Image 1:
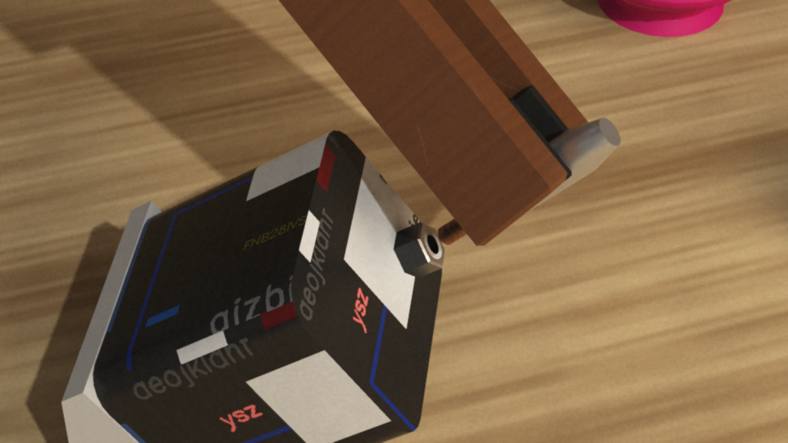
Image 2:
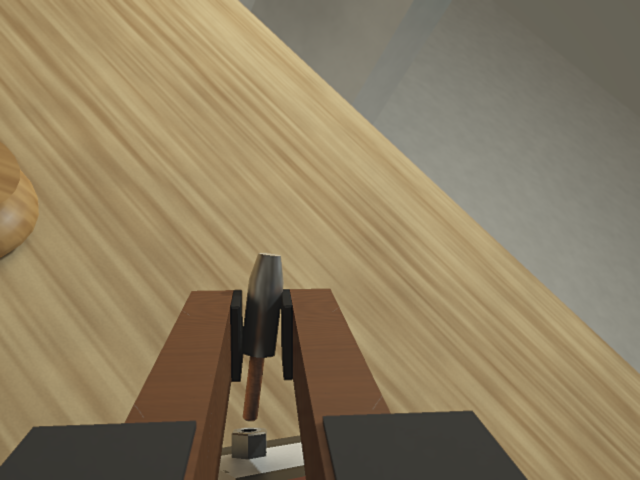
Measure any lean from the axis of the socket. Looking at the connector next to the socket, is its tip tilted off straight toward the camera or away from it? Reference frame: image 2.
Its tip is tilted off away from the camera.
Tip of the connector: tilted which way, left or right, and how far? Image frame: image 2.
7° to the left
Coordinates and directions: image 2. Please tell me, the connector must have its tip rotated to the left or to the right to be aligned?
To the right.
